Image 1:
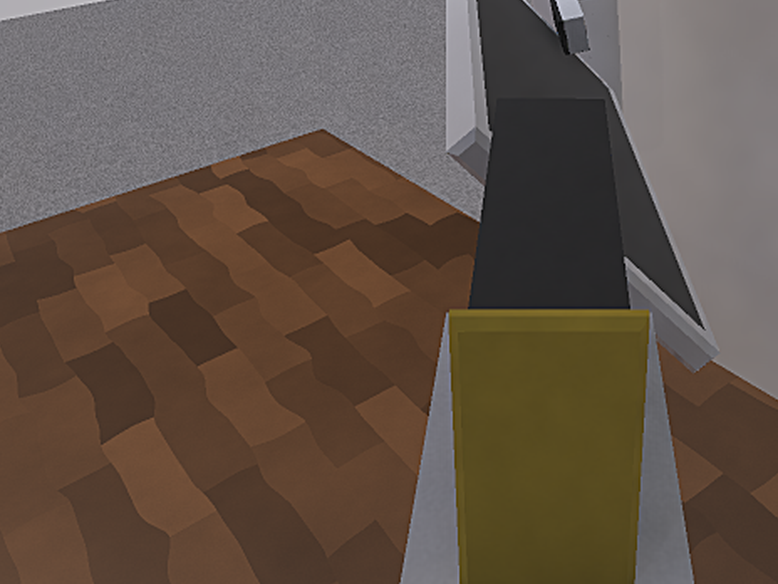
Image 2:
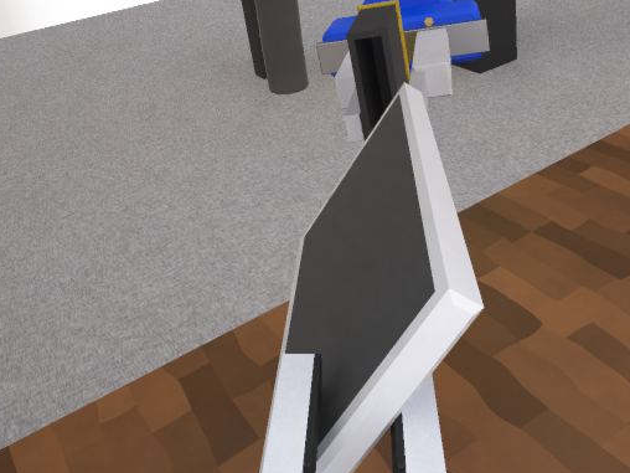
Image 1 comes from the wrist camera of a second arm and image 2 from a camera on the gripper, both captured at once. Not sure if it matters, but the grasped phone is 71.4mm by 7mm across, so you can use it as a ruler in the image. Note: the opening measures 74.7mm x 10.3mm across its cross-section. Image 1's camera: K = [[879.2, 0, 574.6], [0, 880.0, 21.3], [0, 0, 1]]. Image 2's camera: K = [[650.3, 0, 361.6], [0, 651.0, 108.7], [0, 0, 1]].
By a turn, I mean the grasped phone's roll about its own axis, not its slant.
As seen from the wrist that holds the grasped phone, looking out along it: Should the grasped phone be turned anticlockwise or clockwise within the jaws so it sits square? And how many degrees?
30.7° anticlockwise

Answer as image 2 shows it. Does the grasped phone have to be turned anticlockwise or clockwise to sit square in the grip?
Anticlockwise

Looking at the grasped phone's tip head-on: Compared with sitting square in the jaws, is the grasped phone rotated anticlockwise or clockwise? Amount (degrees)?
30.7° anticlockwise
